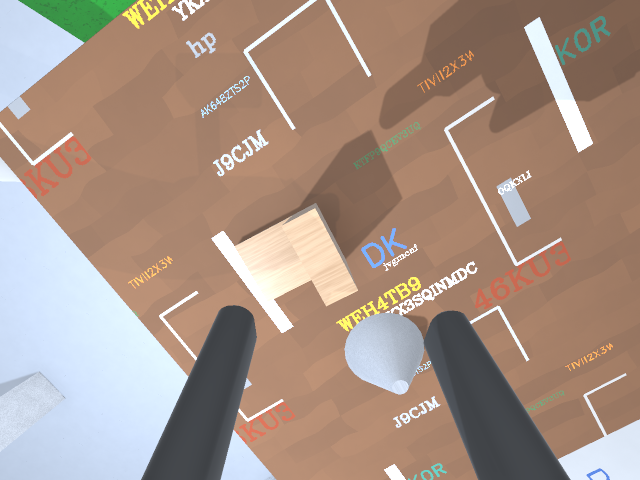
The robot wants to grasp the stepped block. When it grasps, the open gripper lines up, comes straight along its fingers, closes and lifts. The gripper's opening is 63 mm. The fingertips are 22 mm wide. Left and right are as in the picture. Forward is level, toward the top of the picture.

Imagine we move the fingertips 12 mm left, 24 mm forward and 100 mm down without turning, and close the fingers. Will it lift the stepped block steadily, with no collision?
Yes.

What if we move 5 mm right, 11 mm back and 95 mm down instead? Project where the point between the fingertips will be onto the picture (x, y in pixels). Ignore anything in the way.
[336, 273]

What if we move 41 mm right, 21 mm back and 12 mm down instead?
[431, 356]

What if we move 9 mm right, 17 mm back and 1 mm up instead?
[364, 370]

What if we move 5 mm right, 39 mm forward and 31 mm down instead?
[347, 214]
